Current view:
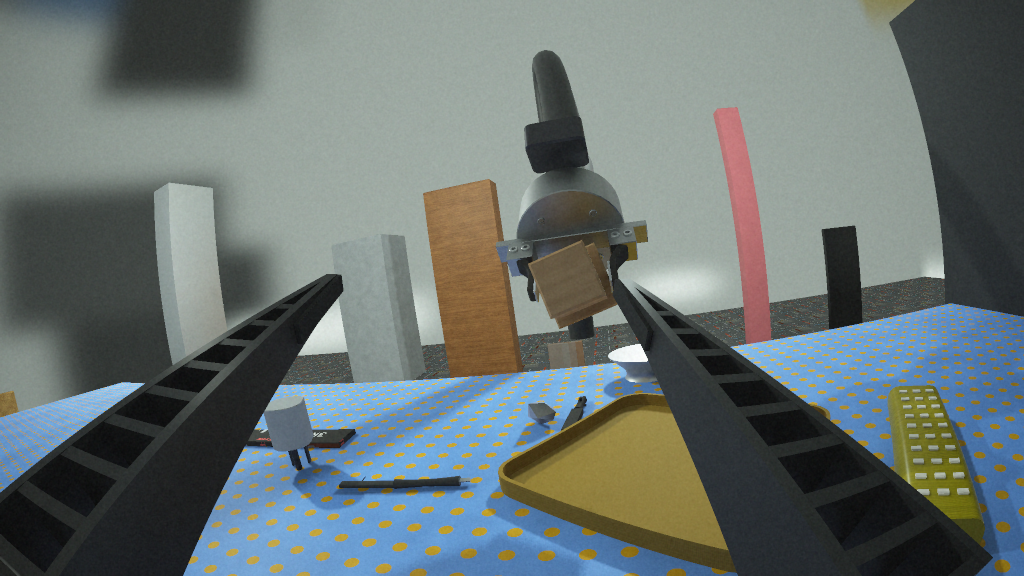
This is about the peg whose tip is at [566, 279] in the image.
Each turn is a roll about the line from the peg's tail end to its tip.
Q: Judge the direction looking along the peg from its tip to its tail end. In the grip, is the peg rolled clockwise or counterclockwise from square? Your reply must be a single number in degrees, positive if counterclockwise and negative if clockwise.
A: 16
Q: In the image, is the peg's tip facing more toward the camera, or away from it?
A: Toward
